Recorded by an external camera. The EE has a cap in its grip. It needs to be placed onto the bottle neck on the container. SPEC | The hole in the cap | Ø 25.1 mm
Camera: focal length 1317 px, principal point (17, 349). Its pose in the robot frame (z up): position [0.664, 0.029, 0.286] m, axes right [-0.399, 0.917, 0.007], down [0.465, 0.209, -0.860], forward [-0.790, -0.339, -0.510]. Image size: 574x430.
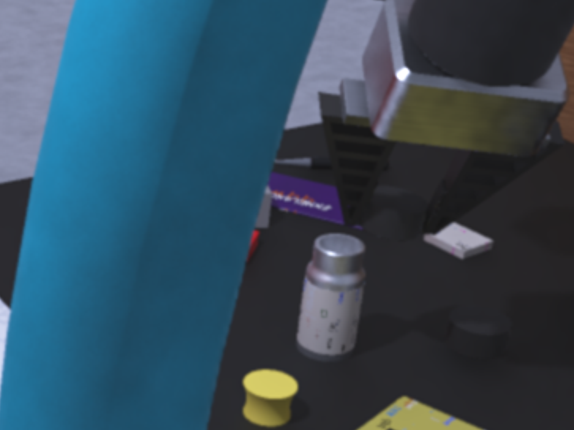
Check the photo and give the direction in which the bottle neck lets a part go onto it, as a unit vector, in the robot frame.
[0.00, 0.00, -1.00]

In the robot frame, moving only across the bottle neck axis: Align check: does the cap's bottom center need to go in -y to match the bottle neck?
yes

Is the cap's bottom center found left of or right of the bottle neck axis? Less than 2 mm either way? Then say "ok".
right

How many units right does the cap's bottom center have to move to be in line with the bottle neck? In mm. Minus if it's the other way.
-20.4

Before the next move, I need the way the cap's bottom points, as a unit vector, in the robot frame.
[0.03, -0.10, -0.99]

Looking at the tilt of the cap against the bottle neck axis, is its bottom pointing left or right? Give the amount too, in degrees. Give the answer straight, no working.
6° left

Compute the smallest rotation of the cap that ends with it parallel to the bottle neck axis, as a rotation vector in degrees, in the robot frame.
[6, 2, 0]

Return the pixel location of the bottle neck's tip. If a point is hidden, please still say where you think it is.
(339, 244)

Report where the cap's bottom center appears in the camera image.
(388, 226)

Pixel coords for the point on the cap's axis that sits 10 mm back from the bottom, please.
(393, 206)

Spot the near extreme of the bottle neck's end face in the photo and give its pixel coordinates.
(337, 254)

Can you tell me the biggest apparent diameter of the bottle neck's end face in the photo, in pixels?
48

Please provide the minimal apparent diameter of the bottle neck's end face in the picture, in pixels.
20

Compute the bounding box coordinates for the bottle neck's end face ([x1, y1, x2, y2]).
[315, 234, 363, 254]

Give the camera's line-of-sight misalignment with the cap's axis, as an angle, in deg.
67

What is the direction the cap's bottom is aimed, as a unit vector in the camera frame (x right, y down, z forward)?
[-0.12, 0.85, 0.52]

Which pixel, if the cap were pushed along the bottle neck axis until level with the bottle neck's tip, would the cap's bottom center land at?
(384, 250)
